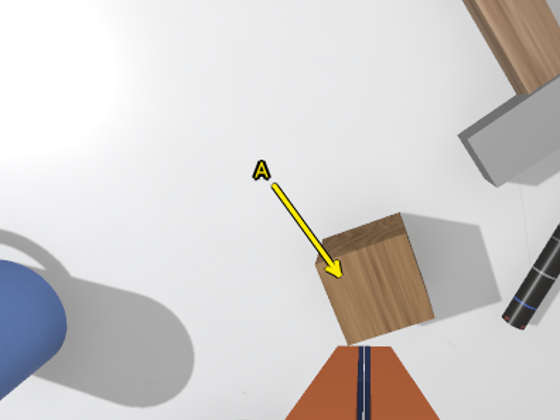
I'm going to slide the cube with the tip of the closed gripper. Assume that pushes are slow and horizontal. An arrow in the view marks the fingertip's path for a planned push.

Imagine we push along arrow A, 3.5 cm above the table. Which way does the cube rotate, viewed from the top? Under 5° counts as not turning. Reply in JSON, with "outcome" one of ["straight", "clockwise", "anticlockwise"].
{"outcome": "anticlockwise"}
